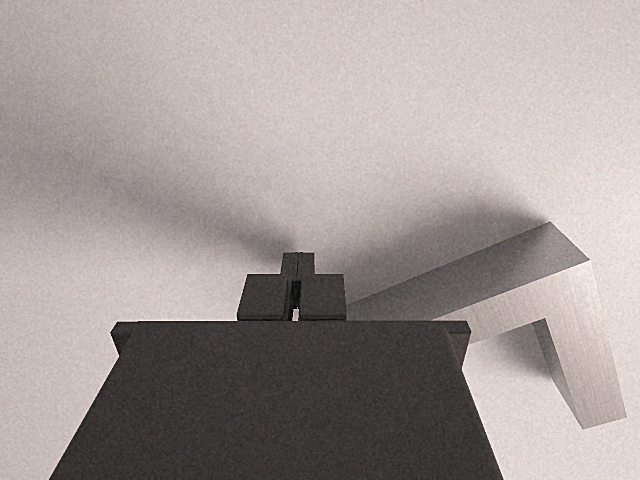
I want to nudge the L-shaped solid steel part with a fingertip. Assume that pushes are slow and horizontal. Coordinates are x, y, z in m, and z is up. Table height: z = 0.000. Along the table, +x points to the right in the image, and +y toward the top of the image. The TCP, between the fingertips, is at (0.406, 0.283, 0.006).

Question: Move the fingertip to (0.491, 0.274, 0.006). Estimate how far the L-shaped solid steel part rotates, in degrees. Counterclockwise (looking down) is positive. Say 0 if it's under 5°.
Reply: 0
